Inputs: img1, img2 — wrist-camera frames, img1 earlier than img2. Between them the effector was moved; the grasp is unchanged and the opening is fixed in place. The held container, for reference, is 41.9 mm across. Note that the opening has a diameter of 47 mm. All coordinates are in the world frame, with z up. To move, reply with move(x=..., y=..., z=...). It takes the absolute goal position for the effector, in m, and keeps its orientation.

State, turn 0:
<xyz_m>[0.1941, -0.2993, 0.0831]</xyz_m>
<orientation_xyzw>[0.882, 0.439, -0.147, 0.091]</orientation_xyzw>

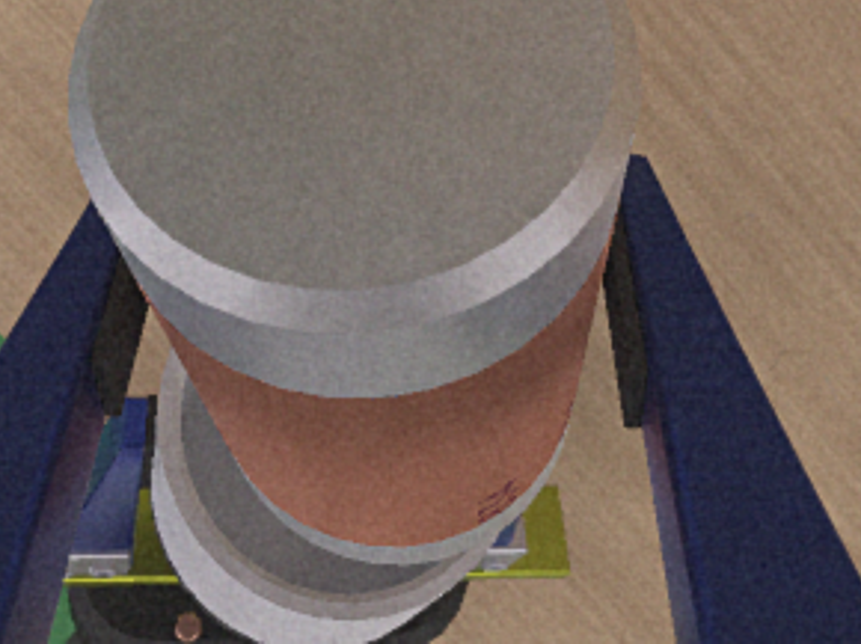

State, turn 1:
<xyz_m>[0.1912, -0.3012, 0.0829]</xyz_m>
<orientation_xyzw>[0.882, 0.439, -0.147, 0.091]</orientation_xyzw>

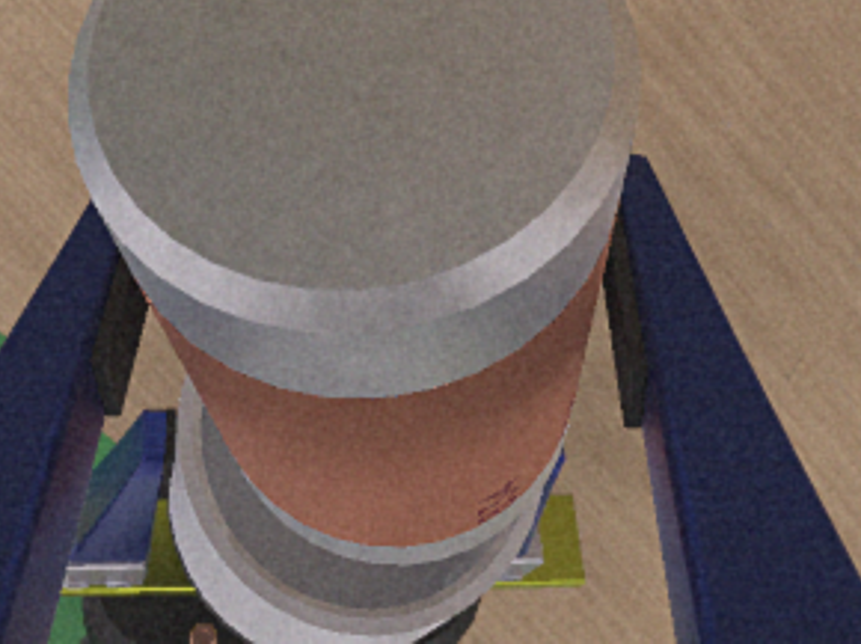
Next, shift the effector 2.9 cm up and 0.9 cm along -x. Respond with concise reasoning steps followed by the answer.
Now at [0.1912, -0.3012, 0.0829]
Move by [-0.0090, 0.0000, 0.0290]
x: 0.1912 - 0.0090 = 0.1822
y: -0.3012 + 0.0000 = -0.3012
z: 0.0829 + 0.0290 = 0.1119
Final answer: move(x=0.1822, y=-0.3012, z=0.1119)
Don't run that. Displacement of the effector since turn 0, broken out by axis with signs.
[-0.0029, -0.0019, -0.0002]
